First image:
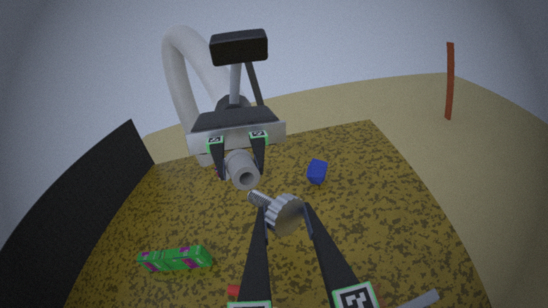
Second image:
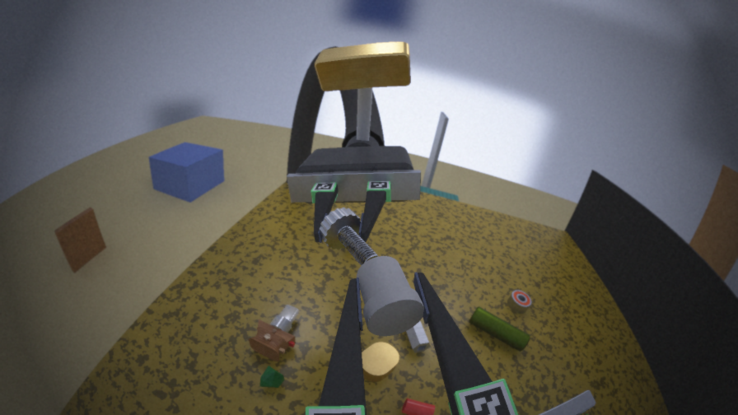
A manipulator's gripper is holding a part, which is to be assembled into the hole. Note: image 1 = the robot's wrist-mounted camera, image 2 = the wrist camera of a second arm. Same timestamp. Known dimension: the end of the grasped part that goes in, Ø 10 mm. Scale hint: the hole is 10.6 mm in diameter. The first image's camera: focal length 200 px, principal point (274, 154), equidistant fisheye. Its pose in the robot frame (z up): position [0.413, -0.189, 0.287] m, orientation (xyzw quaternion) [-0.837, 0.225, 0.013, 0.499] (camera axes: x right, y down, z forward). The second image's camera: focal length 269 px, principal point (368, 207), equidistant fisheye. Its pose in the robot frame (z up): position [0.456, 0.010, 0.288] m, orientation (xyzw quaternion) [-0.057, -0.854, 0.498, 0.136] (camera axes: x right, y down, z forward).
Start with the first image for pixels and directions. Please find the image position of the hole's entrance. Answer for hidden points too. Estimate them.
(246, 178)
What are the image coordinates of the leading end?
(252, 195)
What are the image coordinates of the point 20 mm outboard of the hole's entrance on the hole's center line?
(254, 195)
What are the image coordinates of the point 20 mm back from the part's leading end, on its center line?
(272, 207)
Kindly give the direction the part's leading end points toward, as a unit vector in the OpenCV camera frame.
[-0.66, -0.21, 0.72]
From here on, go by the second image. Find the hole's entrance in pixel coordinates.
(378, 272)
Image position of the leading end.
(371, 263)
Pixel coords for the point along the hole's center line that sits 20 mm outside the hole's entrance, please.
(368, 245)
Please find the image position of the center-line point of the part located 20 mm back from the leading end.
(350, 240)
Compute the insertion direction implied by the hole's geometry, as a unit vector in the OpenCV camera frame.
[0.23, 0.50, -0.84]
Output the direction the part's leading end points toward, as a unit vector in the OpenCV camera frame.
[0.56, 0.50, -0.66]
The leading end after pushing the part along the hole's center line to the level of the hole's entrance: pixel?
(378, 281)
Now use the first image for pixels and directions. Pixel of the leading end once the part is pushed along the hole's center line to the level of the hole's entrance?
(247, 185)
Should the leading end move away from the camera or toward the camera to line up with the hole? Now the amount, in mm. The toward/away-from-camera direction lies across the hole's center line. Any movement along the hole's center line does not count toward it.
6 mm toward
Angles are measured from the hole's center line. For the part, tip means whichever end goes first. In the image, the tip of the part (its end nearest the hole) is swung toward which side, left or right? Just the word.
left
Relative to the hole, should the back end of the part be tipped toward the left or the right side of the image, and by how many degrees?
Toward the left side, 22 degrees
